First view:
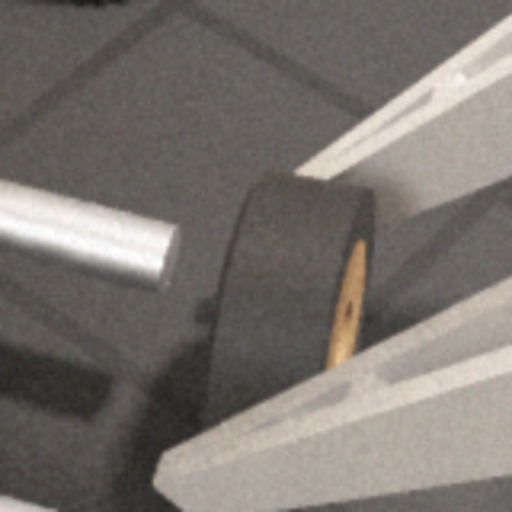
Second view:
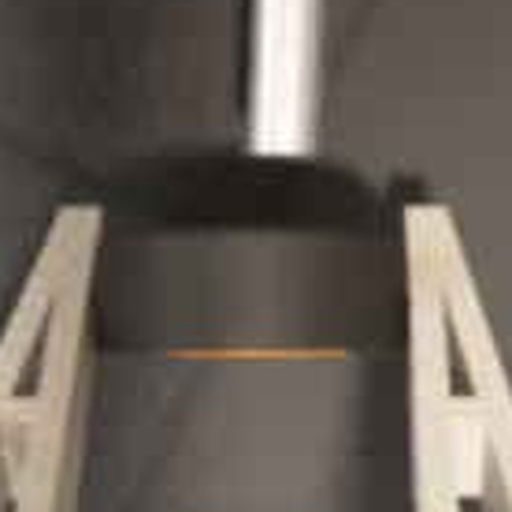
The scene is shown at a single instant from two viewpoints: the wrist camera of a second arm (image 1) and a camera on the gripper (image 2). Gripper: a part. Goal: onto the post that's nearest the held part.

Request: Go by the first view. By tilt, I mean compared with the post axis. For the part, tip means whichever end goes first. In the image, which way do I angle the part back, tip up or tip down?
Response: Tip up

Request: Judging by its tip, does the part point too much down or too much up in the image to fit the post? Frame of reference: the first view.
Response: down

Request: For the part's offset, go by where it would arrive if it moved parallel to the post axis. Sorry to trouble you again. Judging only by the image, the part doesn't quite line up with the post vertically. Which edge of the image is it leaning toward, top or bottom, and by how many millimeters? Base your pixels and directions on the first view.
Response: Bottom, 3 mm

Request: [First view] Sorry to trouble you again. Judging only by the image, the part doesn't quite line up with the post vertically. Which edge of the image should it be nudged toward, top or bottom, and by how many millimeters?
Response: Top, 3 mm

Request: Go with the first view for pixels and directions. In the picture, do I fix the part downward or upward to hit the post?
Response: Fix it upward in the picture.
